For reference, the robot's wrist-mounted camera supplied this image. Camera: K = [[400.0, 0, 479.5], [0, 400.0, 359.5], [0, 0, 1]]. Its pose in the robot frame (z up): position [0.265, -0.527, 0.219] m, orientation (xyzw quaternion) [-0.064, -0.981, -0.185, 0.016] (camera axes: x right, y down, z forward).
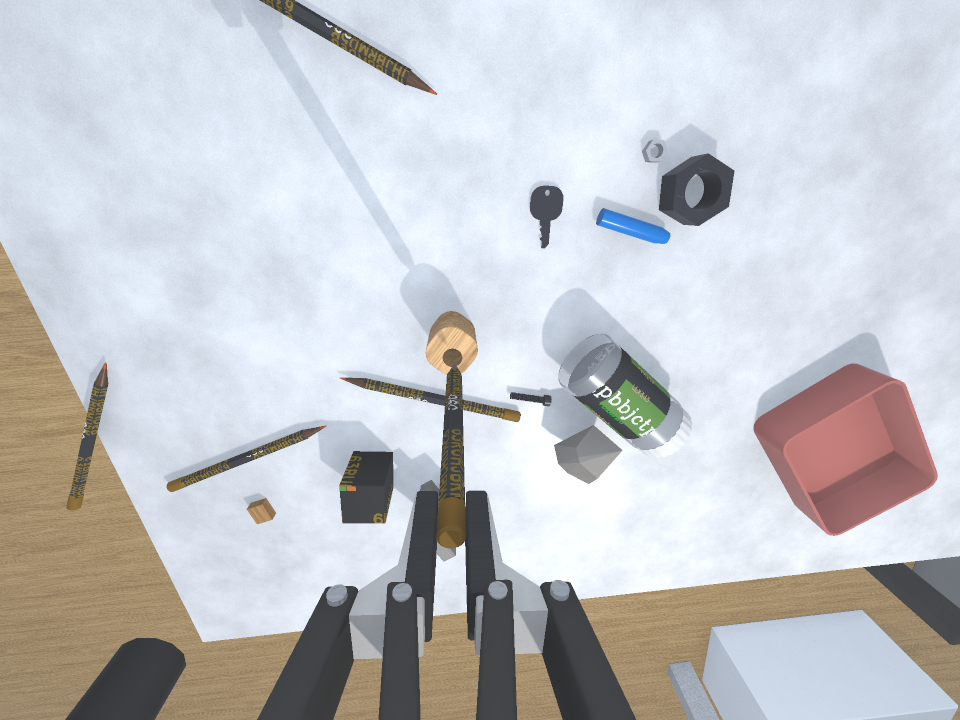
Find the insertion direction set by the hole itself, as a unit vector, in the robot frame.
[0.00, 0.00, -1.00]
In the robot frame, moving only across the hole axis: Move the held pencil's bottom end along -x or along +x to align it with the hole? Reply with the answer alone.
+x
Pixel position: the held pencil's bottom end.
(454, 363)
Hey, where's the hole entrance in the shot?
(452, 357)
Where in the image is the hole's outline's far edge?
(452, 367)
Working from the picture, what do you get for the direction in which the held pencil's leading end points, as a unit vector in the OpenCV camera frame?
[-0.05, -0.36, 0.93]
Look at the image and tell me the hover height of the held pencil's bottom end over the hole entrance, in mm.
11.4
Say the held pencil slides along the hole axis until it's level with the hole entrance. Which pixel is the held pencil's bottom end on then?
(454, 357)
